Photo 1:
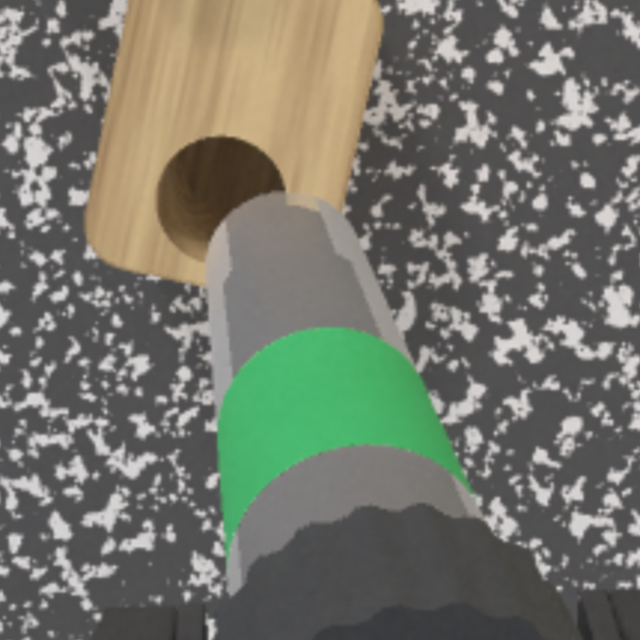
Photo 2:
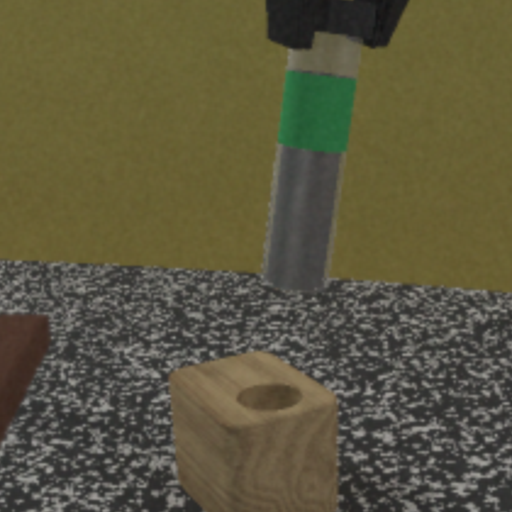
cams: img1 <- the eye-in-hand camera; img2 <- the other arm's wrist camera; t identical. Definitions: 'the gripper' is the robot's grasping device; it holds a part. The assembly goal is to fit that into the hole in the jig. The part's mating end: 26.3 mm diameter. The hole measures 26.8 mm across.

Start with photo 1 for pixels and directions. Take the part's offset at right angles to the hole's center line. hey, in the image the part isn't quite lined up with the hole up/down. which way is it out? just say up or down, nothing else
down
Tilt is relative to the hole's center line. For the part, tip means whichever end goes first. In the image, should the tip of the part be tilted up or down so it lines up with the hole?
down
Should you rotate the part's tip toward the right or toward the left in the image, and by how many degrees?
Toward the right, 6°
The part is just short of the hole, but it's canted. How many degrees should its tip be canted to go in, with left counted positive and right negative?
-6°
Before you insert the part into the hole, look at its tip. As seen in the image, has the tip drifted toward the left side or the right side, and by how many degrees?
The left side, 6 degrees
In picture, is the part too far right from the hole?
Yes
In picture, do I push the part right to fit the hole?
No
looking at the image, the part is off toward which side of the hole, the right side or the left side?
the right side
